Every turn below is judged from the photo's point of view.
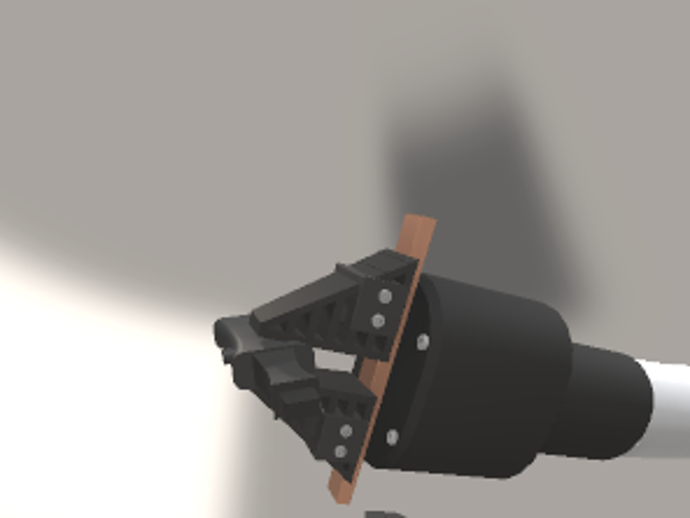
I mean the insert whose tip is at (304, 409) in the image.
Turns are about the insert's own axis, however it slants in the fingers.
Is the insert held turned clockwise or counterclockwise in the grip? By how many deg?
18° counterclockwise
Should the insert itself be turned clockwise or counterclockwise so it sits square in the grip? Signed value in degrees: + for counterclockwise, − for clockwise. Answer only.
-18
